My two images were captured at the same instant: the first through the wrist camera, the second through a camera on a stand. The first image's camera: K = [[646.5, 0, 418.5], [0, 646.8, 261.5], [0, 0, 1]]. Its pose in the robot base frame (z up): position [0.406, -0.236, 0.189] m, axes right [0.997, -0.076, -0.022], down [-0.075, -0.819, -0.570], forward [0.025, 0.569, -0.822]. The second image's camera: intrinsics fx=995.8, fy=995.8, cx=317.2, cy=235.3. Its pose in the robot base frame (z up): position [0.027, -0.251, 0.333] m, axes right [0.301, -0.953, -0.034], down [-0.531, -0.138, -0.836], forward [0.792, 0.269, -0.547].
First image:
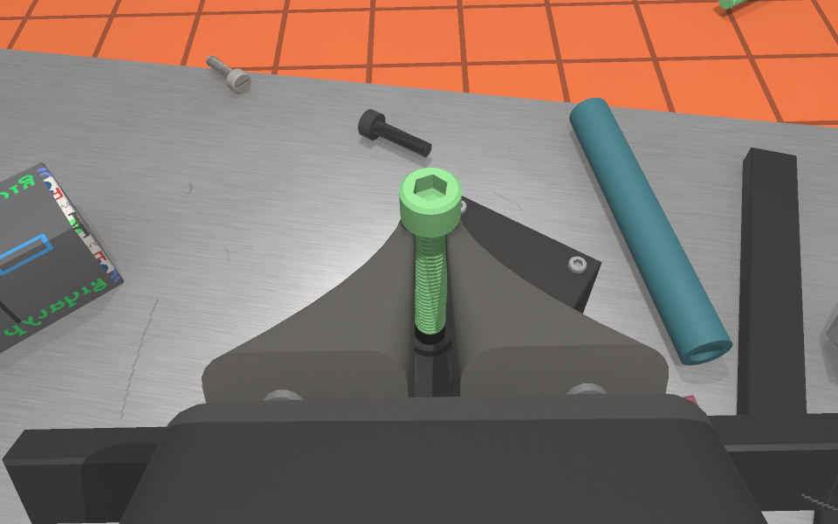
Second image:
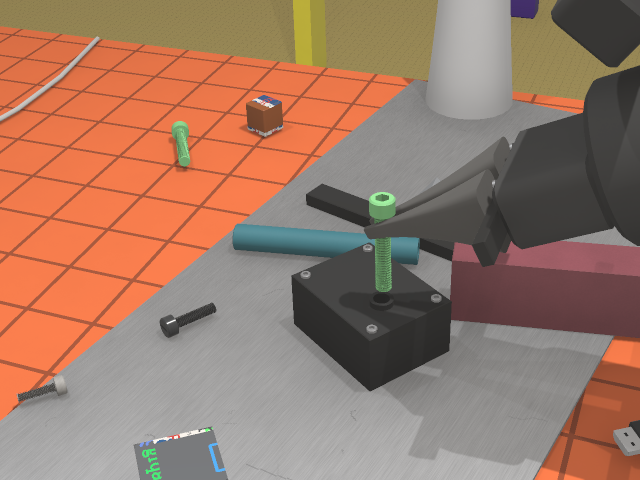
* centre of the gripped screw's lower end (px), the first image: (430, 321)
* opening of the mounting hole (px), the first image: (429, 330)
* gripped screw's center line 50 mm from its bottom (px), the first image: (430, 192)
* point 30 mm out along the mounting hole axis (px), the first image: (428, 268)
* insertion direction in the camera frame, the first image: [0.02, 0.57, 0.82]
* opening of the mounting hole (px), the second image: (381, 298)
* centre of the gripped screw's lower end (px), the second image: (383, 287)
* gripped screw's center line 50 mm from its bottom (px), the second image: (382, 200)
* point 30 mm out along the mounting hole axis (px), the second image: (381, 248)
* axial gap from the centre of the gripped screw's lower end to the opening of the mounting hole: 6.6 mm
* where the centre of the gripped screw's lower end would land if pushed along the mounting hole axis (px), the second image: (383, 298)
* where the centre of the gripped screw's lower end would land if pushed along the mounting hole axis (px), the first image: (430, 334)
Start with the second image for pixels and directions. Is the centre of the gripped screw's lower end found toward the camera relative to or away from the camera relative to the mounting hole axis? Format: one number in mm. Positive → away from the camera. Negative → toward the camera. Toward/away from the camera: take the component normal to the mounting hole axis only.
-0.2
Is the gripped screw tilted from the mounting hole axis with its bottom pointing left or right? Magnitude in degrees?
right, 0.8 degrees
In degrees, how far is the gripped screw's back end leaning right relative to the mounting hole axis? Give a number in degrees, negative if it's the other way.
-0.8
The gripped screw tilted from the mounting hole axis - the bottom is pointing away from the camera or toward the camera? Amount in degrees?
toward, 0.8 degrees
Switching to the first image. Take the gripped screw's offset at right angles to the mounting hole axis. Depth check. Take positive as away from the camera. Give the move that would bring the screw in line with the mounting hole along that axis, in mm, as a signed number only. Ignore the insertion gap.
+1.0
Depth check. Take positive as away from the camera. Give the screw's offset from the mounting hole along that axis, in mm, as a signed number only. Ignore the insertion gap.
-1.0
